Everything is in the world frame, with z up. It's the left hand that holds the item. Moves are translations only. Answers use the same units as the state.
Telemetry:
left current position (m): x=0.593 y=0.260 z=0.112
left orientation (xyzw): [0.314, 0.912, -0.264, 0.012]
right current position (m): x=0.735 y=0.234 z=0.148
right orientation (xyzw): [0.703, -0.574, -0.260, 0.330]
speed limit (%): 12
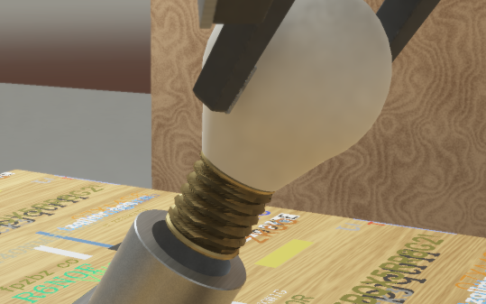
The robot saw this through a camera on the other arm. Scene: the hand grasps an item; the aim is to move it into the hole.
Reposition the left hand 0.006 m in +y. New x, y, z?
x=0.593 y=0.266 z=0.112
